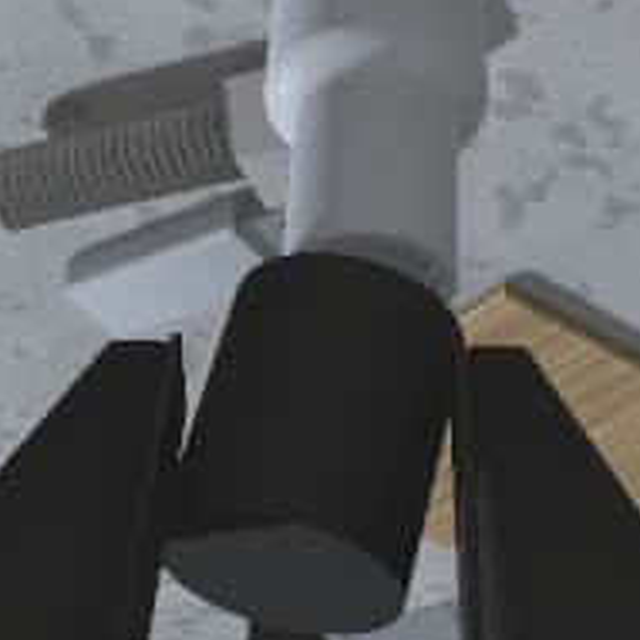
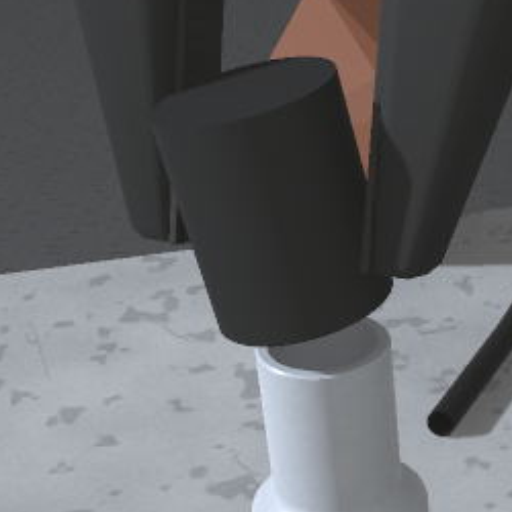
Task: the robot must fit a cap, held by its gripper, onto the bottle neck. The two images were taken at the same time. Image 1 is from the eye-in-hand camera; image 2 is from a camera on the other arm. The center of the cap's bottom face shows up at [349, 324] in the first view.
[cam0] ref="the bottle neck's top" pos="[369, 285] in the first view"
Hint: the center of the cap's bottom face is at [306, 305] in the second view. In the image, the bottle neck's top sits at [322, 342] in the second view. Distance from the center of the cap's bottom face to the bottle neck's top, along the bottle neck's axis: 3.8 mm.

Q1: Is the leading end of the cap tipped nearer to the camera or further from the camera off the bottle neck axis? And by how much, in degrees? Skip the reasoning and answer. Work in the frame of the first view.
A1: Nearer, 1°

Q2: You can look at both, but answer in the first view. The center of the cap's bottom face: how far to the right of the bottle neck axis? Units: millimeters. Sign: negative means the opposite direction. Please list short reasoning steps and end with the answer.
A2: Leading end at [349, 324], bottle neck at [369, 285]
Gap along the axis ≈ 3.8 mm
Pushed straight on, it lands at [351, 283]
Its miss has a component of 18.6 px to the left
Scale that way ≈ 12.98 px/mm
Offset = 18.6 / 12.98 = 1.4 mm
Answer: -1.4

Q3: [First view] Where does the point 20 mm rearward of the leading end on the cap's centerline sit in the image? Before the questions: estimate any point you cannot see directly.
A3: [284, 555]

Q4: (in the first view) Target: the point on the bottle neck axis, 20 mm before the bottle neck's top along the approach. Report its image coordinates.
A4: [361, 514]

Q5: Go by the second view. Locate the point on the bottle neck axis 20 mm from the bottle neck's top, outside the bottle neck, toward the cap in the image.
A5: [302, 151]

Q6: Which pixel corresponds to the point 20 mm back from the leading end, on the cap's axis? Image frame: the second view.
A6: [248, 109]

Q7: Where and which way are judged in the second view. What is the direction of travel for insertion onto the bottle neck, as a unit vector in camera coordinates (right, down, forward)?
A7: [0.05, 0.79, 0.61]

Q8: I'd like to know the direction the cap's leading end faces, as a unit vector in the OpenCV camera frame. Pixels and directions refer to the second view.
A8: [0.22, 0.81, 0.54]

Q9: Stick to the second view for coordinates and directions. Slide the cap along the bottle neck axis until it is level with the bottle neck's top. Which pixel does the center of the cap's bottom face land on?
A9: [310, 339]
